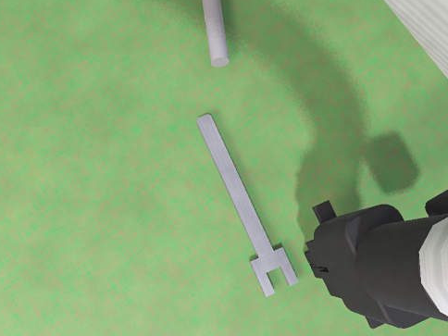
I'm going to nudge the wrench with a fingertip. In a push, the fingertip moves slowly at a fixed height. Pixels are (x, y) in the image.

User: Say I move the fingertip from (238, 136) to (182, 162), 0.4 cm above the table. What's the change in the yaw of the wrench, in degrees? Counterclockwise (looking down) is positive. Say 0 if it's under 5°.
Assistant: 28

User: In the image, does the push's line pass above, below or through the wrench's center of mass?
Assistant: Above it

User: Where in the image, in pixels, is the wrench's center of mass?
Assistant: (244, 208)

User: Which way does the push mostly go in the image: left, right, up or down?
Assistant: left
